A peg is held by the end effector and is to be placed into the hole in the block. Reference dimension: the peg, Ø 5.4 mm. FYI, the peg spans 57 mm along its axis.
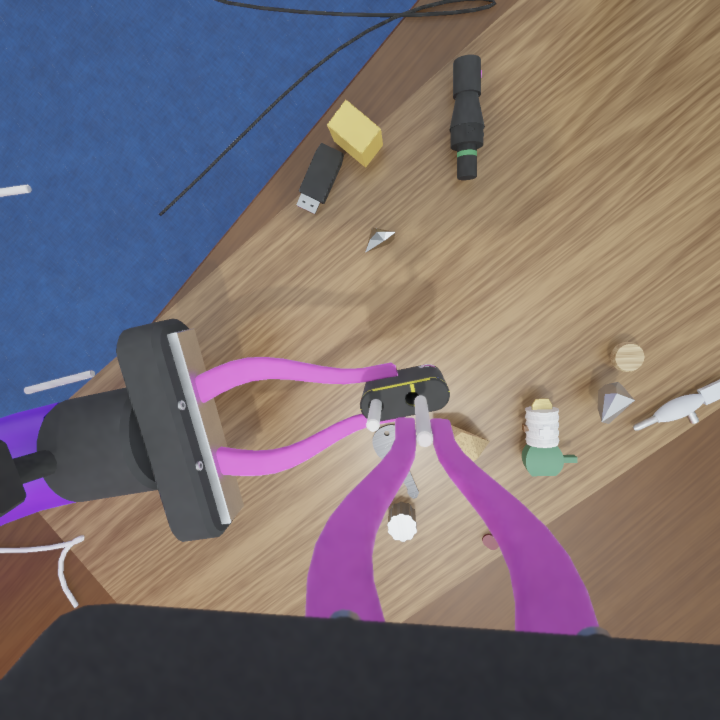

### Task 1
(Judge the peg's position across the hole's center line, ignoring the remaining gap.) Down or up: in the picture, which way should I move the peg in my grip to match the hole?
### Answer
down

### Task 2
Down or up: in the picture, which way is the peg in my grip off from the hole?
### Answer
up

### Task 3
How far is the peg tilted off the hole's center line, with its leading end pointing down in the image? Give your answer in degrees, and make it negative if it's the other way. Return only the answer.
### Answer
+2

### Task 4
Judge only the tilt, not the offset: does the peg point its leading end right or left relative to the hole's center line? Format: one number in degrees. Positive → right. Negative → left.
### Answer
+1

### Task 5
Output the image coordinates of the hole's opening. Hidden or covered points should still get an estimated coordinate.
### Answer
(412, 398)

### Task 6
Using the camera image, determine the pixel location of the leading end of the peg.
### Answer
(420, 401)

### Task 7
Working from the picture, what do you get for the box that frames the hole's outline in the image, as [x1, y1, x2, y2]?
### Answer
[405, 392, 419, 405]

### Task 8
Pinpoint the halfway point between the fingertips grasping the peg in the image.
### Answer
(422, 421)

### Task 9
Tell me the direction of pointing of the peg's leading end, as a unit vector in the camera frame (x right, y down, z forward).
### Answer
[0.10, -0.14, 0.99]

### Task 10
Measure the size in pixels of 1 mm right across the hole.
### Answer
2.1

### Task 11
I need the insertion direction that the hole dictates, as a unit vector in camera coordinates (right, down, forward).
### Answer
[0.08, -0.17, 0.98]

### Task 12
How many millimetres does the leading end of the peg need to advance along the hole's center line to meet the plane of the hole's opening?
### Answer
Unclear from nearly end-on: probably 4 to 28 mm. A side view would help.

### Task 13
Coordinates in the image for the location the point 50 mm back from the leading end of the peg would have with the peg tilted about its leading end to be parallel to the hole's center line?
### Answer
(427, 438)

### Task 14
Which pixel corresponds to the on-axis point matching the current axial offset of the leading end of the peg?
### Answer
(412, 403)

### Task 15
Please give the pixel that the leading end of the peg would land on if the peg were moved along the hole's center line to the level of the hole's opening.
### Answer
(419, 396)
